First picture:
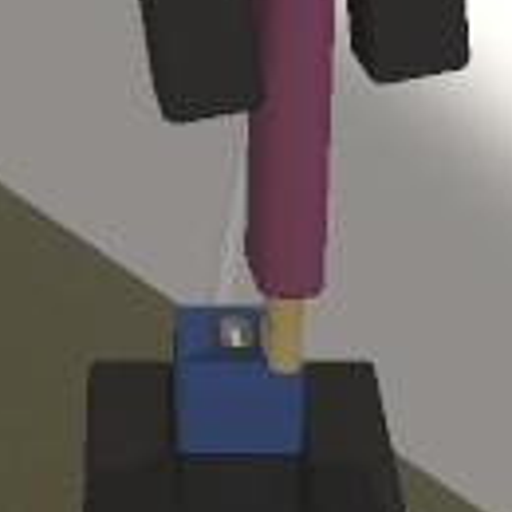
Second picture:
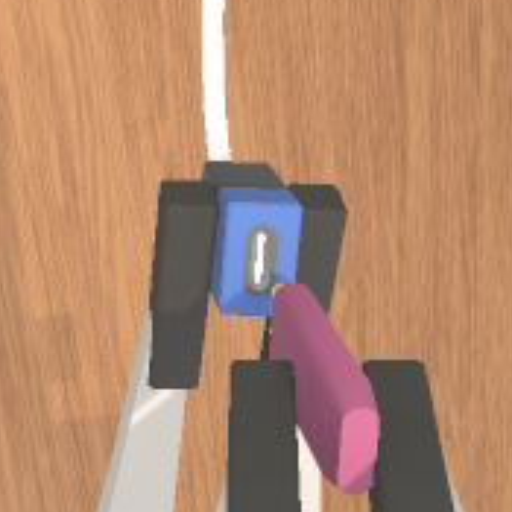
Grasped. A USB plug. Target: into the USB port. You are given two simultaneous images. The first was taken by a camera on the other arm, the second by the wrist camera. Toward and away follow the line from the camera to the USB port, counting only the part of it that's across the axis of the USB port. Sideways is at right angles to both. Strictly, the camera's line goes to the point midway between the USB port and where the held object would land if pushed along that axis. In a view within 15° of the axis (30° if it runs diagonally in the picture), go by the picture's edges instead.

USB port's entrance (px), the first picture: (236, 331)
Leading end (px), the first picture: (280, 357)
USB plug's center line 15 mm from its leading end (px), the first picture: (286, 179)
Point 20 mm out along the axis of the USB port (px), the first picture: (241, 101)
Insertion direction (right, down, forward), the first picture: [0.00, 0.94, 0.34]
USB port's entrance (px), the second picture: (260, 261)
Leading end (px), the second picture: (279, 310)
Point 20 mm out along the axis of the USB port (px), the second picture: (290, 312)
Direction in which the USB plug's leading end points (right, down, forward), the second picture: [-0.16, -0.37, 0.91]
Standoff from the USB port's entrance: 0.2 mm
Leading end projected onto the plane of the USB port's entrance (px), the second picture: (279, 310)
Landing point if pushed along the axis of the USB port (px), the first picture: (280, 359)

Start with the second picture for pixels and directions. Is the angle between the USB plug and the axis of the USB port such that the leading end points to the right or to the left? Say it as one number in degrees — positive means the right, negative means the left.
0

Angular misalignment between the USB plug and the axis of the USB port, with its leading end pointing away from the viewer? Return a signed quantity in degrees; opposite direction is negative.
0

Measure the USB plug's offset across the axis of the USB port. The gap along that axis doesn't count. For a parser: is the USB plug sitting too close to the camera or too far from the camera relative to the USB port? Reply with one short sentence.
It is too far from the camera.

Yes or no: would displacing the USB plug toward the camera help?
Yes
